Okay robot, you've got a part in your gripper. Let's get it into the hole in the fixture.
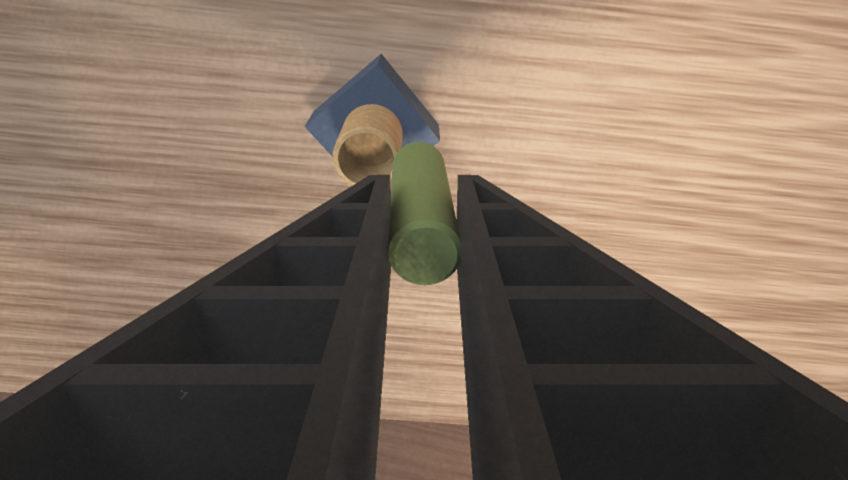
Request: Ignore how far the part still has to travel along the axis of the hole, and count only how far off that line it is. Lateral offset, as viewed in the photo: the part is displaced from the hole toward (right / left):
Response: Right
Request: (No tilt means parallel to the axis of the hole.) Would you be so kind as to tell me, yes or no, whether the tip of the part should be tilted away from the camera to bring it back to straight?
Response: No
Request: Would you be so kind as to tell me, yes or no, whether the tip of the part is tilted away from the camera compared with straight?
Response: Yes
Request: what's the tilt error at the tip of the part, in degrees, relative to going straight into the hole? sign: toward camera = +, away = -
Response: -3°
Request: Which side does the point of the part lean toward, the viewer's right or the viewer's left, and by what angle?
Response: The viewer's left, 2°
